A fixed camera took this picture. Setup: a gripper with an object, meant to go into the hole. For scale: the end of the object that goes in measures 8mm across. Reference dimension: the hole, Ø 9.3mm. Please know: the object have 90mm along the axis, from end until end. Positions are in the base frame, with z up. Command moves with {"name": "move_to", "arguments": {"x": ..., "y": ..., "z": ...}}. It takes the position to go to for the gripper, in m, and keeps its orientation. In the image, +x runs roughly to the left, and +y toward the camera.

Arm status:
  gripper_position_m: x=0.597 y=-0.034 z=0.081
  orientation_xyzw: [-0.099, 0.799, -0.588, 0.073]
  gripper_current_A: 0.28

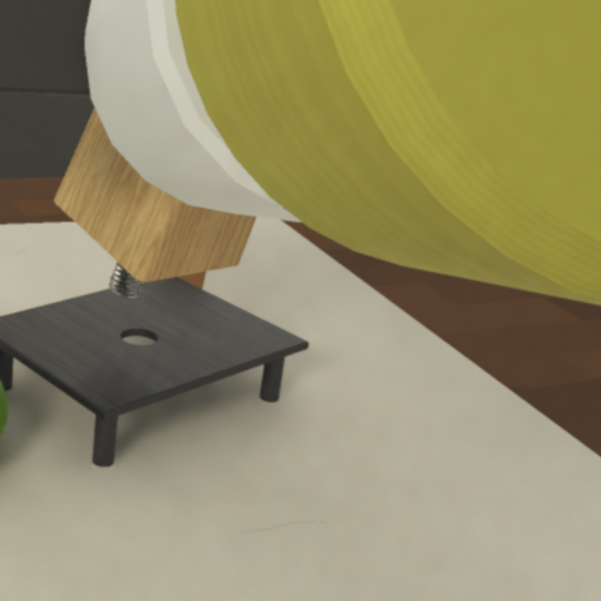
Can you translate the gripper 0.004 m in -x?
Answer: {"name": "move_to", "arguments": {"x": 0.593, "y": -0.034, "z": 0.081}}
